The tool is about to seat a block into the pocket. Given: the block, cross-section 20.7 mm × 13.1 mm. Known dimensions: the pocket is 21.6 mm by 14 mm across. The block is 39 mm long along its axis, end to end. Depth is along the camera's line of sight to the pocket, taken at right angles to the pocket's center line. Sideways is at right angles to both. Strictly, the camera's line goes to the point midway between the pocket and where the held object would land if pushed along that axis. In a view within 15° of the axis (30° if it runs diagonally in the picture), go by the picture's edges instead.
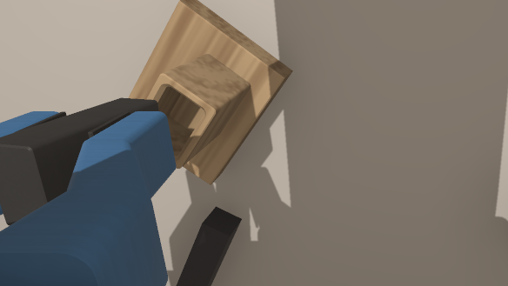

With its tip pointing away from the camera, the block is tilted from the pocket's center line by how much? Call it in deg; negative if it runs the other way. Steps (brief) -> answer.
If it were straight, the block would be seen about 41° from end-on
It's seen about 44° from end-on
Its tail end leans 44 - 41 = 3° away from the camera, so its tip points toward the camera
Answer: -3

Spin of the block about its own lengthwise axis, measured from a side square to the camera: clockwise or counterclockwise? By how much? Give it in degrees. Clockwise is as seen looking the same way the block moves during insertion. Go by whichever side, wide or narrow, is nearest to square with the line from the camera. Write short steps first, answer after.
Across its tip, its midline runs from x=138, y=99 to x=150, y=160
Square to the camera, that would run from x=127, y=102 to x=161, y=159
So it's rolled about 25° clockwise
Answer: 25° clockwise

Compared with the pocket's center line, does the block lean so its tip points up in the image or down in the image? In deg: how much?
5° down

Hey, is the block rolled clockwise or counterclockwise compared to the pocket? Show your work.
Across its tip, its midline runs from x=138, y=99 to x=150, y=160
Matched to the pocket, that would run from x=157, y=107 to x=132, y=153
So it's rolled about 37° counterclockwise
Answer: Counterclockwise

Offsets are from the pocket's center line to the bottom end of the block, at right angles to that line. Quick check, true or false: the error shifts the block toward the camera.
False

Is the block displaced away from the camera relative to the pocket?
Yes

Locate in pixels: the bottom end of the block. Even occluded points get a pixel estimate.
x=144, y=131

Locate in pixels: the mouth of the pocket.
x=170, y=123

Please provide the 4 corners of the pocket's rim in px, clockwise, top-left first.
x=165, y=85, x=203, y=112, x=174, y=159, x=138, y=134

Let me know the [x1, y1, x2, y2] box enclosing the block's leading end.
[120, 98, 167, 162]

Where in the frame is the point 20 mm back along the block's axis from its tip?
x=90, y=155

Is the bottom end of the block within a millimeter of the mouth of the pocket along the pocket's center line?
No

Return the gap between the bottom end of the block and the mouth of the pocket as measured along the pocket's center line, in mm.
7.6

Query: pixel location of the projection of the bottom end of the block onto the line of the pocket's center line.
x=156, y=132

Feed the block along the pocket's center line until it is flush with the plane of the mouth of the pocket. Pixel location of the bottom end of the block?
x=159, y=122
